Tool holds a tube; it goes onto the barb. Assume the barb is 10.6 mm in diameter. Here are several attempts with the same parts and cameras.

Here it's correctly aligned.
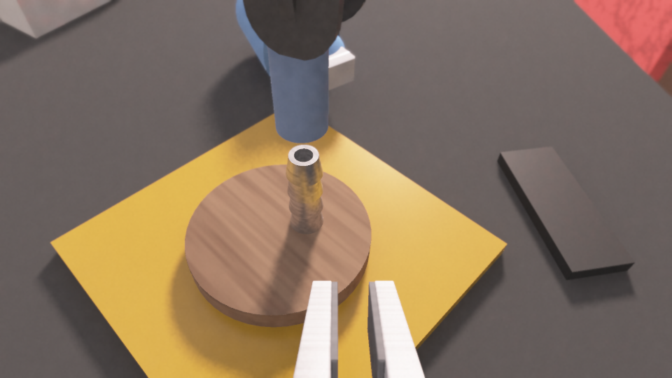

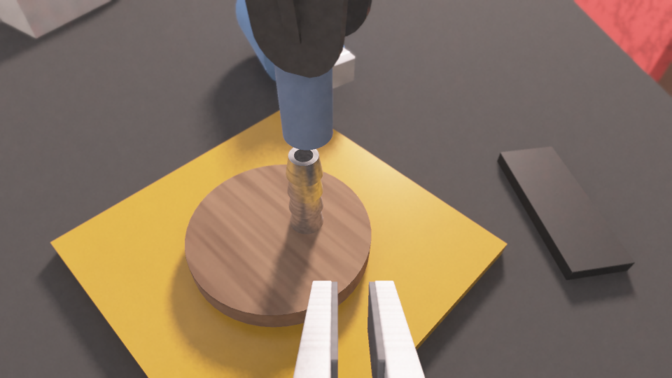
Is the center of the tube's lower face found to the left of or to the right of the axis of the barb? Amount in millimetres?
1 mm right
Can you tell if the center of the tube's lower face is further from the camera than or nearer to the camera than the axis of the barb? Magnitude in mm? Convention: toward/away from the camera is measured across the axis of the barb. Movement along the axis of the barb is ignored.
3 mm further
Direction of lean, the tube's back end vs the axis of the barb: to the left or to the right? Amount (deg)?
1° left

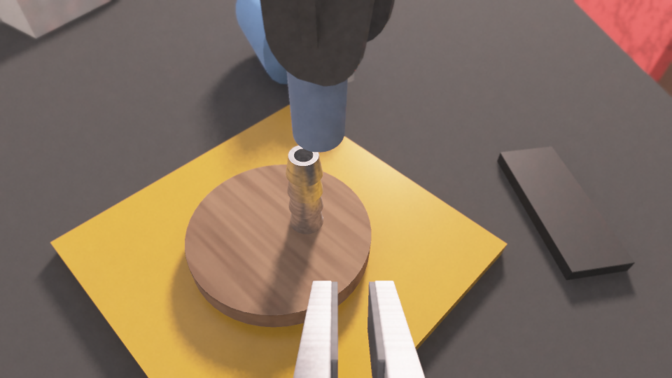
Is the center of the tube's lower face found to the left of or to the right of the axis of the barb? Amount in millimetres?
4 mm right
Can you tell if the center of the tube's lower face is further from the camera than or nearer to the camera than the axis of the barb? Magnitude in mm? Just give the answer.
1 mm nearer
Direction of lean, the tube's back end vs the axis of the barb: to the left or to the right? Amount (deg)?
0°

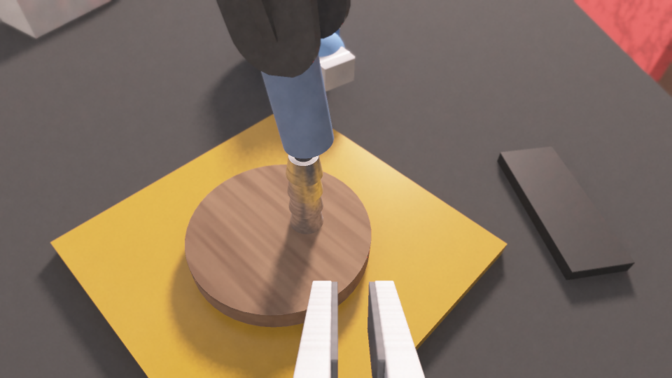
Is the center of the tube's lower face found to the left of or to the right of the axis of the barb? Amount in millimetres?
1 mm right
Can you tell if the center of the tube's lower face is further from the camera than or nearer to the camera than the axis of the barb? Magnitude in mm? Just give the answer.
1 mm nearer
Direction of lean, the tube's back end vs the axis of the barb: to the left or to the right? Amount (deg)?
9° left

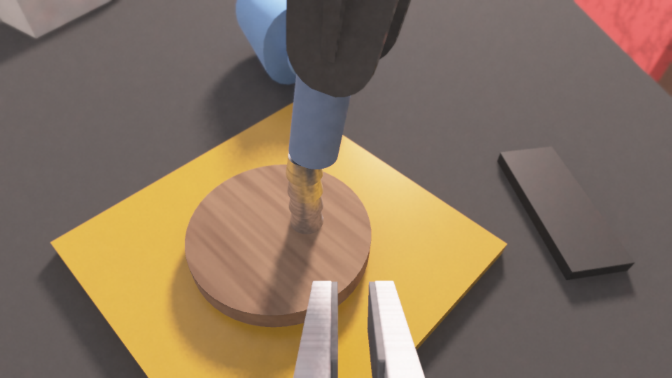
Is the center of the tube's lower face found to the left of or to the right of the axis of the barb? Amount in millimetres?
3 mm right
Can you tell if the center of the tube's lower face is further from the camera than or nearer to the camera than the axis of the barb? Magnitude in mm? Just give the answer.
1 mm nearer
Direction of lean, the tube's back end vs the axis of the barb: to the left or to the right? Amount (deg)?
8° right

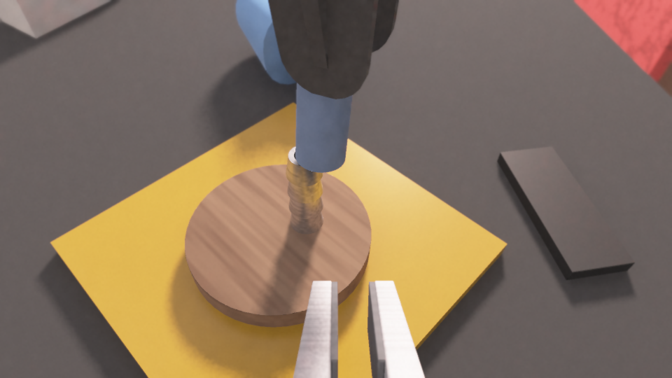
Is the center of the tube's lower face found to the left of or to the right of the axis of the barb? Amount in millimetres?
5 mm right
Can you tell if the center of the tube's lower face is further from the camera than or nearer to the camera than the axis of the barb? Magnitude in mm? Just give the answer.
2 mm nearer
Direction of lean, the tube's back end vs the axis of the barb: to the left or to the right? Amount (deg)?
4° right

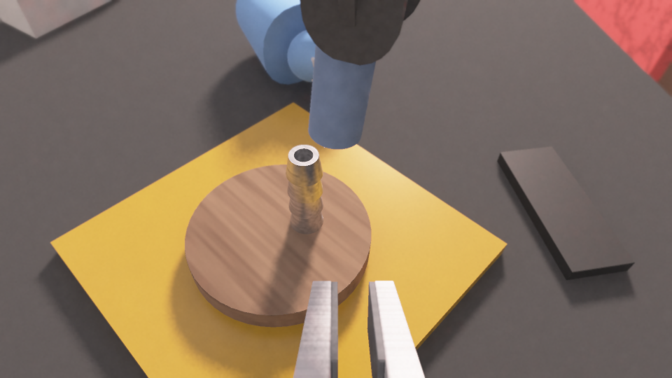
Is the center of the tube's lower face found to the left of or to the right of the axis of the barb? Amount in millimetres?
8 mm right
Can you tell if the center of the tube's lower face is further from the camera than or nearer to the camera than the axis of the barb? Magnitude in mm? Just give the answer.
3 mm nearer
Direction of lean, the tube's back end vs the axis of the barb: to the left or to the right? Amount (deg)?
5° right

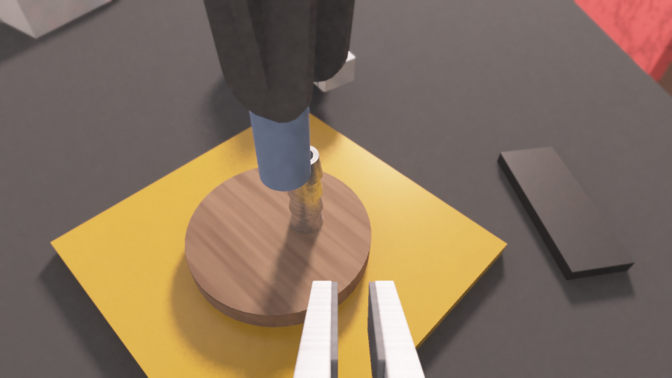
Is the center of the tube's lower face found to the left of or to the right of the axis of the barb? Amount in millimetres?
5 mm left
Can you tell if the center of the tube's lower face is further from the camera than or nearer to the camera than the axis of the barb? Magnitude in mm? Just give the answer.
6 mm nearer
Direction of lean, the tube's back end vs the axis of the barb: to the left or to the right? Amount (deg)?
0°
